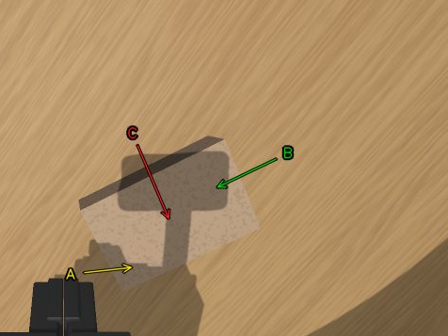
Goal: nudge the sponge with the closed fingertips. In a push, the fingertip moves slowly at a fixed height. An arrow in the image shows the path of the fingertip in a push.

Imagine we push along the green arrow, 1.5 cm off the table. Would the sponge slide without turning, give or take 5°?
Yes
